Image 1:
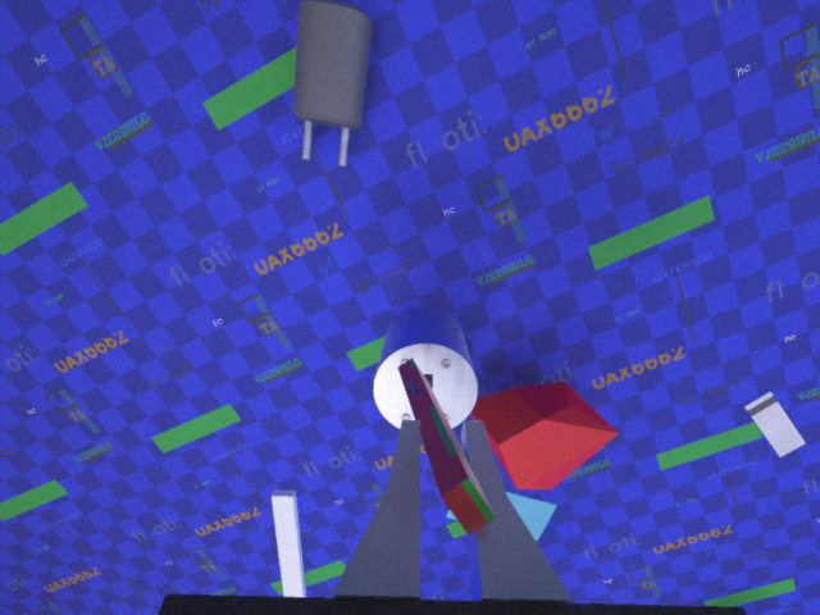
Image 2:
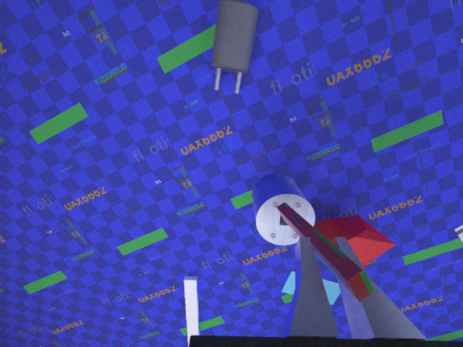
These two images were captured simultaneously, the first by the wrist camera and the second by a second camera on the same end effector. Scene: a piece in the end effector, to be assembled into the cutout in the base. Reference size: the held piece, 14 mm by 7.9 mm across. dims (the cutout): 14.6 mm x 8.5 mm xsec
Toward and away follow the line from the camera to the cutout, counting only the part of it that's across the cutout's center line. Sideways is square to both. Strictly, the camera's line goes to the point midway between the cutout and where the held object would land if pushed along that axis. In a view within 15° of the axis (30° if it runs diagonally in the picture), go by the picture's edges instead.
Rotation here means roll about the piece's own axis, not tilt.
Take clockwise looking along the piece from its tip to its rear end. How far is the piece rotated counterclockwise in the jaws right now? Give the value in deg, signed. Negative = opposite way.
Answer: -32

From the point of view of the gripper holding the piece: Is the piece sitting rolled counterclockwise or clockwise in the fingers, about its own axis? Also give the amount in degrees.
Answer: counterclockwise, 32°

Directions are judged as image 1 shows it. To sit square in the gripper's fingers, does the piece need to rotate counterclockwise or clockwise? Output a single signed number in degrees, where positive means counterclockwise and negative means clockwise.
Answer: -32
